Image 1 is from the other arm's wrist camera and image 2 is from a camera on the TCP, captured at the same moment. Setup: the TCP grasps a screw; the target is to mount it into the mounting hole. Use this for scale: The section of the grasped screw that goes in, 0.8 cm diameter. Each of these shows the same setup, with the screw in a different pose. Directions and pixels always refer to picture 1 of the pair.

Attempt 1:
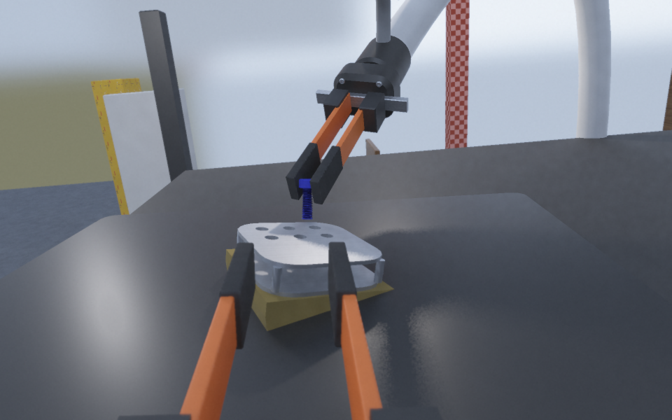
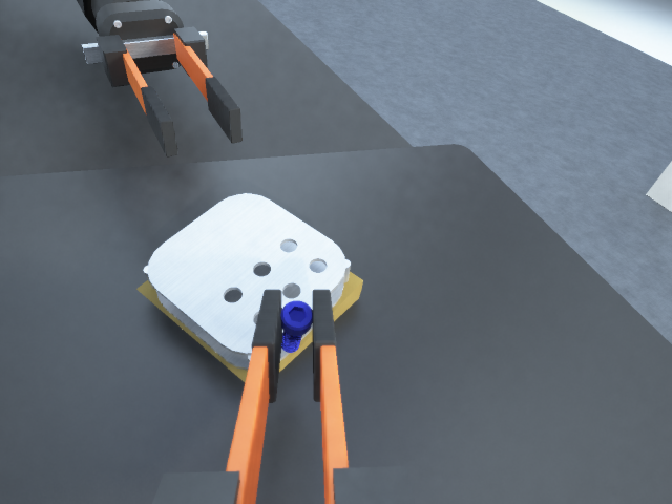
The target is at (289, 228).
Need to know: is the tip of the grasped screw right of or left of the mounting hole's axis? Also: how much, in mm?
Right, 12.0 mm
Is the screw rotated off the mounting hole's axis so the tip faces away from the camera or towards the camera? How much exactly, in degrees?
Towards, 7°
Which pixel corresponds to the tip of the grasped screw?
(307, 218)

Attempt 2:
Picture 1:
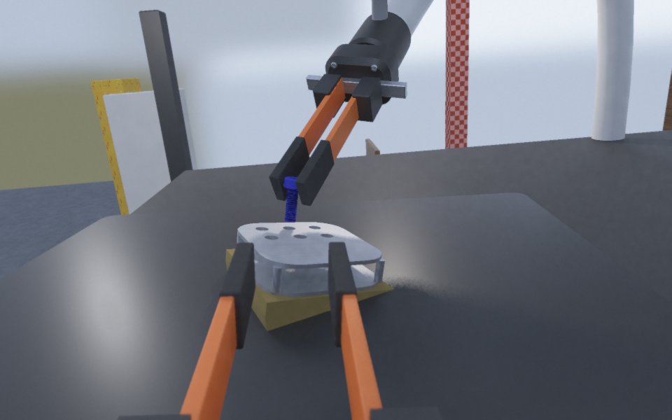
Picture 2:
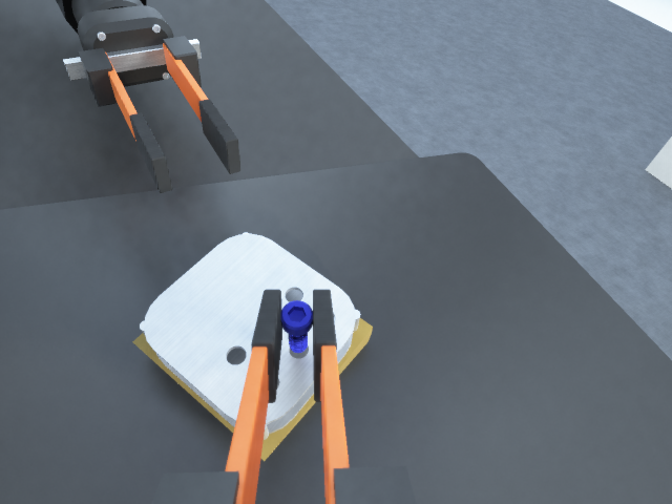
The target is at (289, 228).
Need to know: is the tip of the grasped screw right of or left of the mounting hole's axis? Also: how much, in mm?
Right, 0.2 mm
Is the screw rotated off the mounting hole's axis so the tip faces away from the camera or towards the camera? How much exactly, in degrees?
0°
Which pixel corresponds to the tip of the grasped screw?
(290, 220)

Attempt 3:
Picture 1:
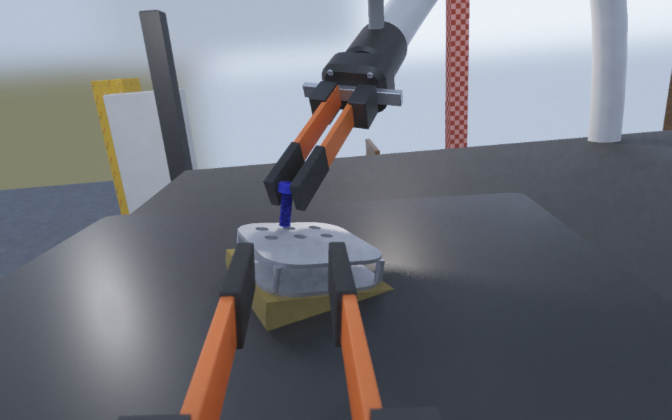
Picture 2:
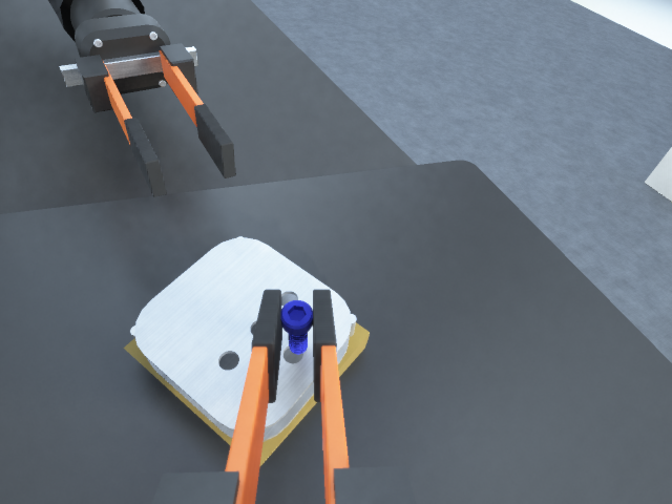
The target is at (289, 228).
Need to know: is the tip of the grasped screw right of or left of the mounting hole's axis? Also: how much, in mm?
Left, 3.2 mm
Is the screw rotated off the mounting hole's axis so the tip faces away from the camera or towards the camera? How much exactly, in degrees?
0°
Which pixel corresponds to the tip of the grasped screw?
(284, 225)

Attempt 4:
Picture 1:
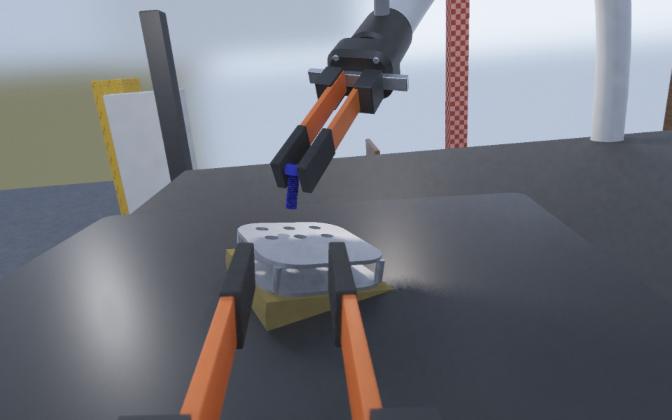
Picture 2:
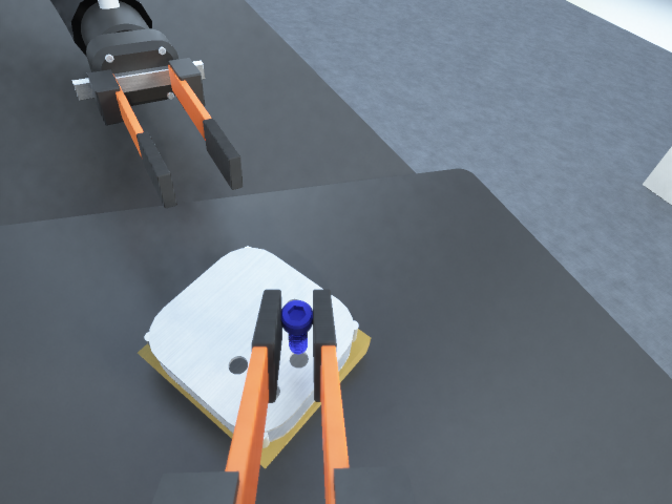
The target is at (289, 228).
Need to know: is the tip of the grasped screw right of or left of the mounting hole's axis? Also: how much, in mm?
0.0 mm
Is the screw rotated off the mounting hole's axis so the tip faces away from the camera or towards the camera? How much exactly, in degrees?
0°
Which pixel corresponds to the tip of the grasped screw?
(291, 208)
